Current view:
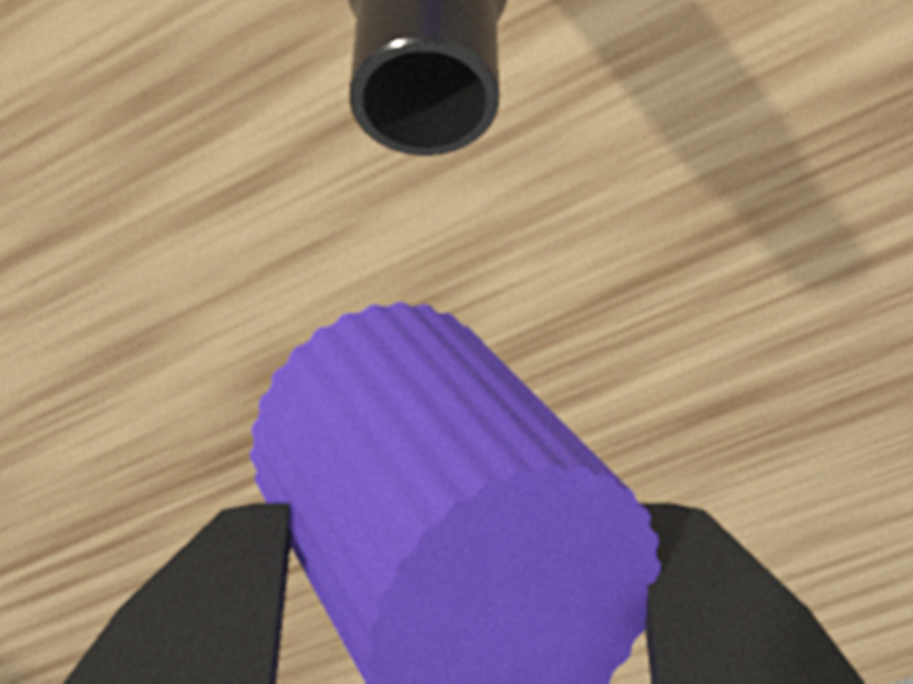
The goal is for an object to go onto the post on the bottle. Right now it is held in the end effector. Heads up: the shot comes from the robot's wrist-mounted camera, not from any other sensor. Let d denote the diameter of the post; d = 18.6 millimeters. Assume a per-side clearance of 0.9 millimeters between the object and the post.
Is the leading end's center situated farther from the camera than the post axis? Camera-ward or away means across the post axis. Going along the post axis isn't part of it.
Yes

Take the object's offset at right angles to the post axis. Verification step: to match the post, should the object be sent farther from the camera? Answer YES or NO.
NO

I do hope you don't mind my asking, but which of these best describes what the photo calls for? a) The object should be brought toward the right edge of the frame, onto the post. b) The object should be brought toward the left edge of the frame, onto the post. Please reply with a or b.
a

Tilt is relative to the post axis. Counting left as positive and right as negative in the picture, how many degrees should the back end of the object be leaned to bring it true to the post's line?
24°

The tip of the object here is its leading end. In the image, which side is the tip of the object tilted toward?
Left

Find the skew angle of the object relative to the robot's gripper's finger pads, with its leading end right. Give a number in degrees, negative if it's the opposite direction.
-25

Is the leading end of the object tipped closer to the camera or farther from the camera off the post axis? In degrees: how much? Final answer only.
22° farther

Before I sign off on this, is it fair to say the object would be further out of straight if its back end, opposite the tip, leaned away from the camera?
No
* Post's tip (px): (424, 100)
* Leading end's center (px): (377, 423)
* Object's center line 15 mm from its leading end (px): (441, 508)
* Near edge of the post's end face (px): (427, 39)
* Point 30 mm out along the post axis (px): (419, 278)
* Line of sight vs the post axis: 38°
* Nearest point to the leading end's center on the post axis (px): (415, 410)
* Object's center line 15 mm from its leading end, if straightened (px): (369, 562)
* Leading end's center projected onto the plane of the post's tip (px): (394, 112)
